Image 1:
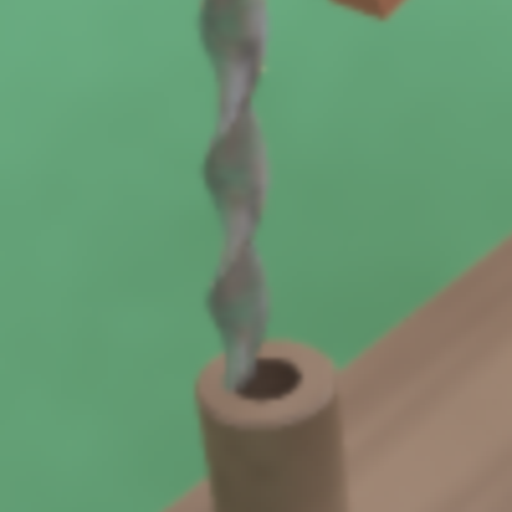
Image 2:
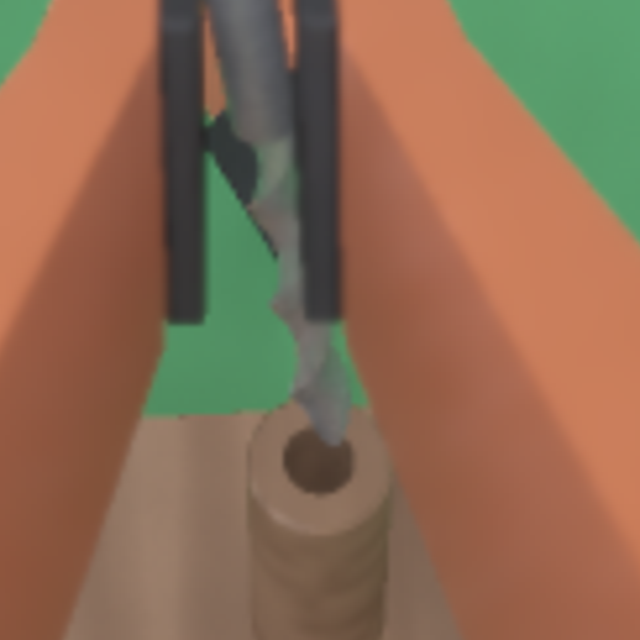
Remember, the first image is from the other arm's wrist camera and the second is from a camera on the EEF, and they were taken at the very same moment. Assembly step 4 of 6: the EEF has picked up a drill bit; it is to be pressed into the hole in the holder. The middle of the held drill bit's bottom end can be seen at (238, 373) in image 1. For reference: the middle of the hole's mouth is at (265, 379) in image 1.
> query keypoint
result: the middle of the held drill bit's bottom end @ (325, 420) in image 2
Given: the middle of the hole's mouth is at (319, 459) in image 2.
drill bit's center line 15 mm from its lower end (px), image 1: (235, 202)
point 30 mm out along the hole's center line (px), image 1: (217, 1)
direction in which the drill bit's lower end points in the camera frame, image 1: [-0.10, 0.74, 0.66]
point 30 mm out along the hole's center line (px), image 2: (321, 200)
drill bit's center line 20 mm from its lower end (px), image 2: (293, 260)
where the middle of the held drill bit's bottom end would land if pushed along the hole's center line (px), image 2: (324, 432)
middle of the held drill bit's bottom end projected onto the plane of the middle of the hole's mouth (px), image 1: (241, 390)
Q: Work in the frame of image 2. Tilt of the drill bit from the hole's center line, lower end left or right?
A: right
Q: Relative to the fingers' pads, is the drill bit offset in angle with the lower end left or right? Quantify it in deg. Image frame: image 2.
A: 6 degrees right
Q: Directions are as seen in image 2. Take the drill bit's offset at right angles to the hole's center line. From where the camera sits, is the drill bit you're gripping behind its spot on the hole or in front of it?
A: Behind
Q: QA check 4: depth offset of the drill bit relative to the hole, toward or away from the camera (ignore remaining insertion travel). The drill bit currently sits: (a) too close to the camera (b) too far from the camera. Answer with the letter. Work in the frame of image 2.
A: b
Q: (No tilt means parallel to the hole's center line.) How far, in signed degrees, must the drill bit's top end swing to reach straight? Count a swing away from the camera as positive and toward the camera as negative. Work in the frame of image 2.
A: +2°
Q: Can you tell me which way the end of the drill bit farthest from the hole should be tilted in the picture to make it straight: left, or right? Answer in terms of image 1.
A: Left
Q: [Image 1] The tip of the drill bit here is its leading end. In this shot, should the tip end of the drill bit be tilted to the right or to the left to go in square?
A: It should be tilted to the right.
